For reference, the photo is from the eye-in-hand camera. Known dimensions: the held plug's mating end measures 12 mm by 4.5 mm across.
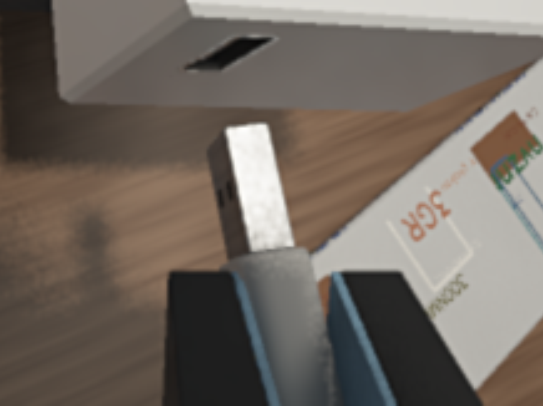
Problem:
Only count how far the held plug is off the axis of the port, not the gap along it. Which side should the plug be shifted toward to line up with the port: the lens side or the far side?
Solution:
the lens side
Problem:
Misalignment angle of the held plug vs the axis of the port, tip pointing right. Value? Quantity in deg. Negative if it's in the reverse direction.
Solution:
-3
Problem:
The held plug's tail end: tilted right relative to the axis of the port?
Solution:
Yes
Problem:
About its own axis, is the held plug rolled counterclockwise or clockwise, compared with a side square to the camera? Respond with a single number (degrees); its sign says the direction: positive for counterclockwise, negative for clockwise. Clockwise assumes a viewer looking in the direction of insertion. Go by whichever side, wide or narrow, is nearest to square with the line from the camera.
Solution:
-12
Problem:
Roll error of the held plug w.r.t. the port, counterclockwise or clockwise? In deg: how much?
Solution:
19 degrees counterclockwise
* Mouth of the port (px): (226, 54)
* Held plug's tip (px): (234, 135)
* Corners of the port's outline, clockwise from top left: (181, 69), (235, 35), (276, 37), (219, 71)
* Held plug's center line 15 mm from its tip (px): (267, 290)
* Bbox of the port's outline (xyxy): [181, 35, 276, 71]
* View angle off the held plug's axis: 81 degrees
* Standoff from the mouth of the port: 7.9 mm
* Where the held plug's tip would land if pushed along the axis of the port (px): (223, 61)
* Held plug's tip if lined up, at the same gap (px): (238, 129)
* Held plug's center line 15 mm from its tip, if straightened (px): (258, 290)
